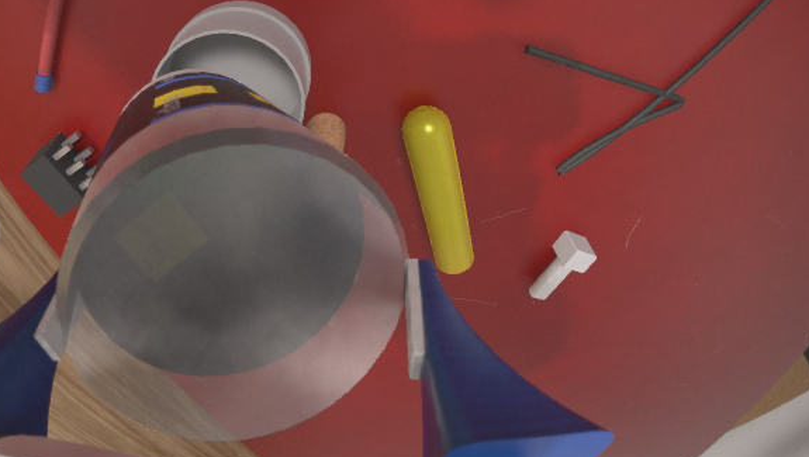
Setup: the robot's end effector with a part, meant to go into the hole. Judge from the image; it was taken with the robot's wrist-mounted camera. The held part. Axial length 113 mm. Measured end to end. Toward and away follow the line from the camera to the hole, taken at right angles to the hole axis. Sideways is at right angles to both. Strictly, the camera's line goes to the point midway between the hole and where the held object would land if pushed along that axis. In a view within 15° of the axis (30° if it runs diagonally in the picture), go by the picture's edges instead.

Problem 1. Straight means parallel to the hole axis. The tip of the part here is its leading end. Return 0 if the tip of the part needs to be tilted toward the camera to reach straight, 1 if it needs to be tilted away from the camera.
0
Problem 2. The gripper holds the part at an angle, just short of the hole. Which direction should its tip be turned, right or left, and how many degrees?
Right, 9 degrees
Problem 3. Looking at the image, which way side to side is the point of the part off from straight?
Left
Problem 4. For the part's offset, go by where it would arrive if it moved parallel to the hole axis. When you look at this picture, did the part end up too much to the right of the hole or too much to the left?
left
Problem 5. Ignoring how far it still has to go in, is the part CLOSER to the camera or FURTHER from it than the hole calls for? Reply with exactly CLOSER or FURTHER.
FURTHER
